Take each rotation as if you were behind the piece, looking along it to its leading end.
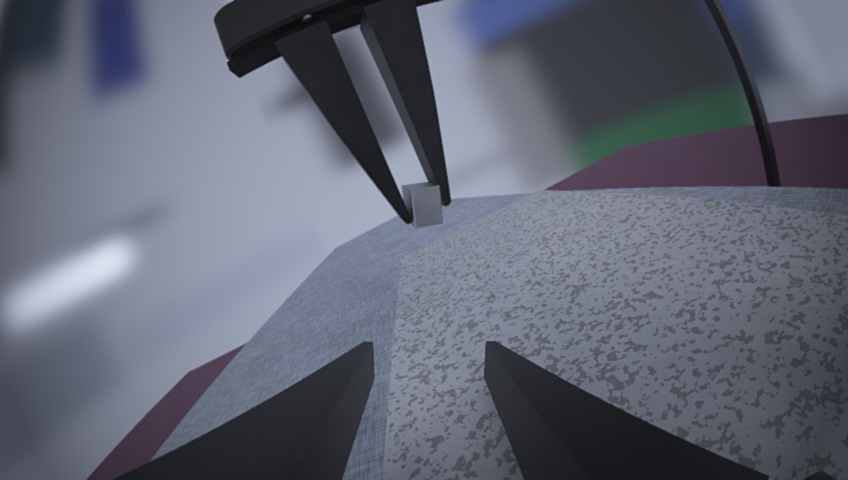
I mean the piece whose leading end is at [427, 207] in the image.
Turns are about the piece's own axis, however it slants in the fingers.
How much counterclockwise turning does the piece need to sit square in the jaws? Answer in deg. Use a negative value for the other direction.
-17

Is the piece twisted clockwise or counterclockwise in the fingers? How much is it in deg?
17° counterclockwise
